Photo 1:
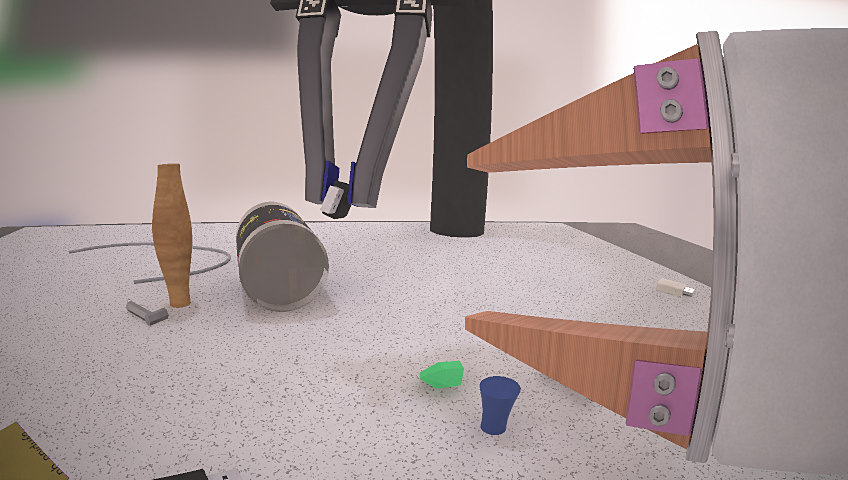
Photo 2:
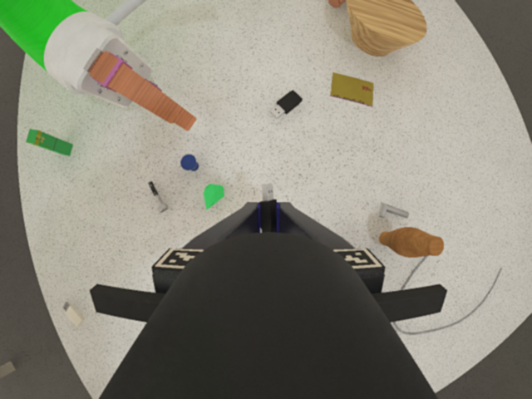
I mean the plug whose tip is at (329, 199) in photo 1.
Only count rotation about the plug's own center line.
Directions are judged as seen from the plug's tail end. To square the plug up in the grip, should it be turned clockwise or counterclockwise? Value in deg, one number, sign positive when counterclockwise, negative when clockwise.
-19.7

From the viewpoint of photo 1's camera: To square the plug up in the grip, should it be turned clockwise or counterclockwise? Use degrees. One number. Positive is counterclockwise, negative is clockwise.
19.7

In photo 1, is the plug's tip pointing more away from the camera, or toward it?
toward
